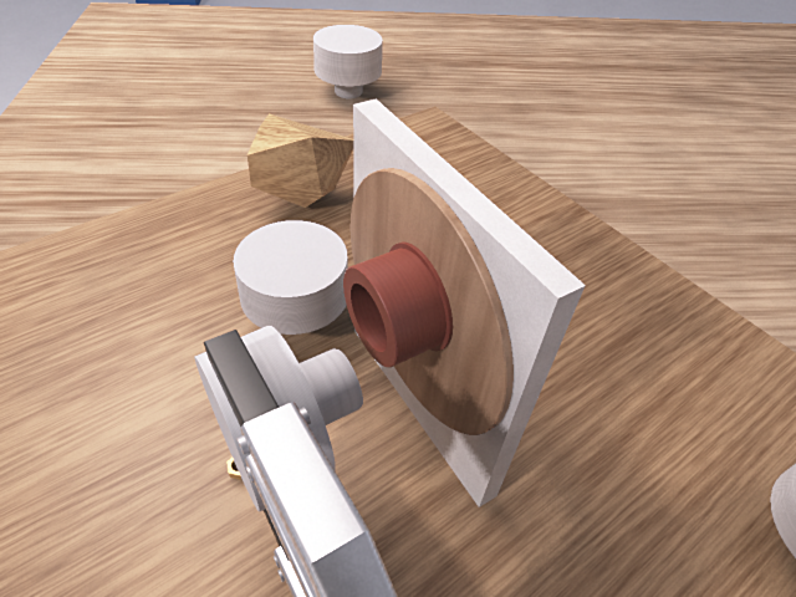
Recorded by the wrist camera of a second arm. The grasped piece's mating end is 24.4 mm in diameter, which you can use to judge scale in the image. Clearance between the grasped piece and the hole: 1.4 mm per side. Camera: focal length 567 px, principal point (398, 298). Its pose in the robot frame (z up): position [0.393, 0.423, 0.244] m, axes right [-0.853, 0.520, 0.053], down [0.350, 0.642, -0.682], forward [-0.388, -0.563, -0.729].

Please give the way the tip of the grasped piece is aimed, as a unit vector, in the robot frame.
[-1.00, 0.00, 0.00]
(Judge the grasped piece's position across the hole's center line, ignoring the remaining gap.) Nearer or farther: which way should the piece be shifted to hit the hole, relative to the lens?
Nearer
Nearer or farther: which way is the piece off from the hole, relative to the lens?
Farther
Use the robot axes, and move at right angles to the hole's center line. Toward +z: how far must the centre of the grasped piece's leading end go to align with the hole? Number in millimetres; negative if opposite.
17.3
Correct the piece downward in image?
No
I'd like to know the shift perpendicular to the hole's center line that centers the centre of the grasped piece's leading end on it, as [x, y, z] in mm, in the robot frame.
[0.0, -9.3, 17.3]
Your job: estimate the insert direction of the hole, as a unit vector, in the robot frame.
[-1.00, 0.00, 0.00]
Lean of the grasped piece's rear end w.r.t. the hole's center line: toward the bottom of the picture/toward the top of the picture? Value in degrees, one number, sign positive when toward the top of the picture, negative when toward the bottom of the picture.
0
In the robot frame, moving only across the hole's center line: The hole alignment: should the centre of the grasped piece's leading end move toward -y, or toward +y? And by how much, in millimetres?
9.3 mm -y
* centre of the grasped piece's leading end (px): (348, 378)
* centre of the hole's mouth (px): (368, 317)
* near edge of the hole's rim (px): (379, 311)
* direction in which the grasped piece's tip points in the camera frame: [0.85, -0.35, 0.39]
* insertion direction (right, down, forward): [0.85, -0.35, 0.39]
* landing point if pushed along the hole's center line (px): (379, 363)
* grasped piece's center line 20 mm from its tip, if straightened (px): (298, 400)
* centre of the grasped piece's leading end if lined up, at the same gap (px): (335, 331)
